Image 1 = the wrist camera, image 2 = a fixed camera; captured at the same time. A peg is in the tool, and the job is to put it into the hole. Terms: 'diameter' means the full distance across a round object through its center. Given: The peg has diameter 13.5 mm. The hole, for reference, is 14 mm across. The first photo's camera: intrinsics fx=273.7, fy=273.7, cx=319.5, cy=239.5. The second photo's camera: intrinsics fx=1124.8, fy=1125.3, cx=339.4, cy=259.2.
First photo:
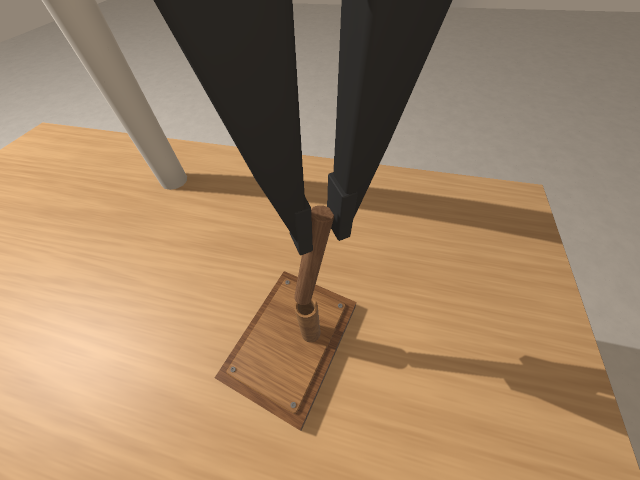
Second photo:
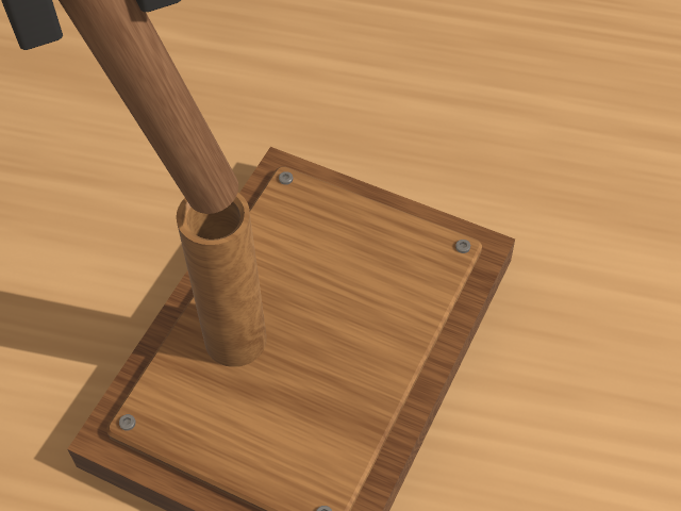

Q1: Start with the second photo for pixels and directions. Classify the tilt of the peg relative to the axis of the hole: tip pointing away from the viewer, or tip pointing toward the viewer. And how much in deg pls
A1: Away, 3 deg
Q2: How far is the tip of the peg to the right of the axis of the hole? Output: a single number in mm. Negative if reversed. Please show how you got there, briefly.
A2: Tip at (213, 191), hole at (212, 214)
Gap along the axis ≈ 12.1 mm
Pushed straight in, it lands at (218, 219)
Its miss has a component of 4.4 px to the right
Scale that way ≈ 3.87 px/mm
Offset = 4.4 / 3.87 = 1.1 mm
Final answer: 1.1
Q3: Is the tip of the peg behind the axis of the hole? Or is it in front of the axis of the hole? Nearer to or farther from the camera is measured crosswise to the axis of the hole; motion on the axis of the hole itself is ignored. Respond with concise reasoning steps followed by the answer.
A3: The second photo: tip at (213, 191), hole at (212, 214)
The first photo: tip at (302, 297), hole at (305, 306)
Let g be the gap along the axis, d the offset away from the second photo's camera, and s the offset to the right in the second photo
s ≈ 1.1 mm
In the second photo it looks 5.6 mm out along the axis: 0.6 g + 0.8 d = 5.6
In the first photo it looks 6.7 mm out along the axis: 0.4 g - 0.91 d = 6.7
Solving: g = 12.1 mm, d = -2.1 mm
Final answer: In front
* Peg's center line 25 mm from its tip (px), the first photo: (307, 279)
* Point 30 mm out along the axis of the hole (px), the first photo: (302, 289)
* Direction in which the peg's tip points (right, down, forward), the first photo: [-0.16, 0.66, 0.73]
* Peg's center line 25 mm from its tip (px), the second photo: (180, 135)
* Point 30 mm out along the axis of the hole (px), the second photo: (199, 140)
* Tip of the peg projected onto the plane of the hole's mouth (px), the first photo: (304, 304)
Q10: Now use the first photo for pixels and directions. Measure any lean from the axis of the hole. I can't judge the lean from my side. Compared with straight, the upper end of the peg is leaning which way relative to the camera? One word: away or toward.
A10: away
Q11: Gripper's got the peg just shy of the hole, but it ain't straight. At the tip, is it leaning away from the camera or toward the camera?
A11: Toward
